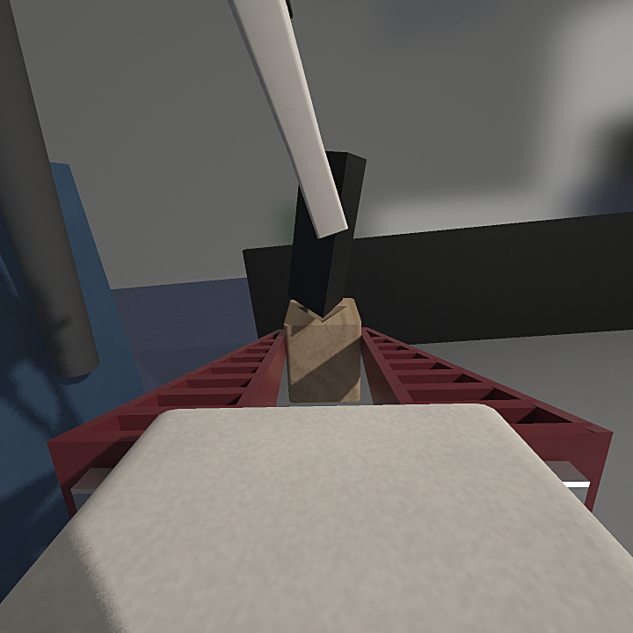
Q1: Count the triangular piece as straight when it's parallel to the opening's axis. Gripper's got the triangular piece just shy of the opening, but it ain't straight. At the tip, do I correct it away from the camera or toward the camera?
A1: Toward
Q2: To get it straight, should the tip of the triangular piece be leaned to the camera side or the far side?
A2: Lean it 4° to the camera side.
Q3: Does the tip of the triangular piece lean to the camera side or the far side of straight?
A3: It leans to the far side, by 4°.
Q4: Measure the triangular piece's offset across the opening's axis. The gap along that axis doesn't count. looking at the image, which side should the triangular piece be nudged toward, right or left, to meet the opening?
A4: right
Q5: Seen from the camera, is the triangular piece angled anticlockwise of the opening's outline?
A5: Yes
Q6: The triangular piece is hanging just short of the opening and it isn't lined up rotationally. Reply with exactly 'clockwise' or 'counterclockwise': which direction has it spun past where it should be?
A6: counterclockwise
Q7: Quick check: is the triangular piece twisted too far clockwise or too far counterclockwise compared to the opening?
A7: counterclockwise
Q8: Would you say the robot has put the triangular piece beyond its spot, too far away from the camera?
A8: No
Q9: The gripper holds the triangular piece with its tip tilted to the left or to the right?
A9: The tip is tilted to the left.
